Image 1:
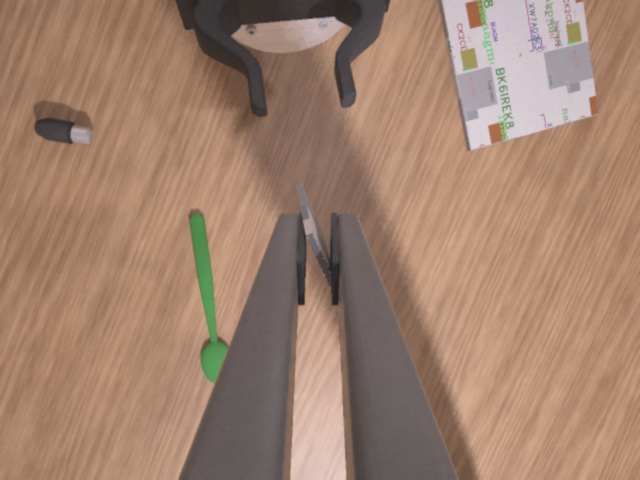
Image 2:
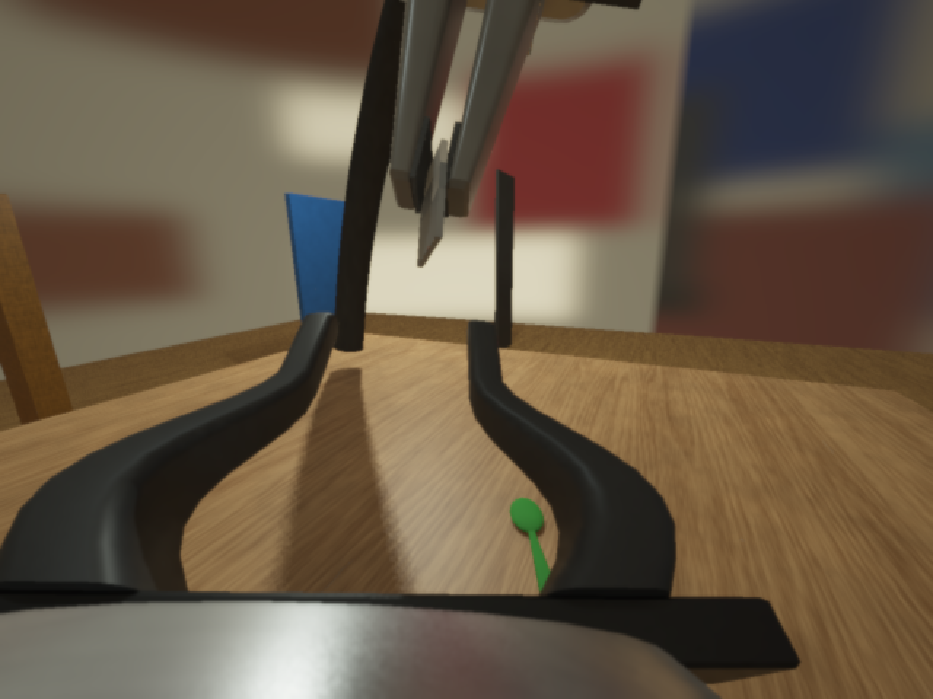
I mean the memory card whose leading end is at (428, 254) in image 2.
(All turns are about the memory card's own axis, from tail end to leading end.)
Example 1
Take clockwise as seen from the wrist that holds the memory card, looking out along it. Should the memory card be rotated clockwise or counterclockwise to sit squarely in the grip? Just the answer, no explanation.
clockwise
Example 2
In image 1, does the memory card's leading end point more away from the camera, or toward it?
away
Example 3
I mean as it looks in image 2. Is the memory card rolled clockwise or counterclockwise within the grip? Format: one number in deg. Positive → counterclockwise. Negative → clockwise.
-19
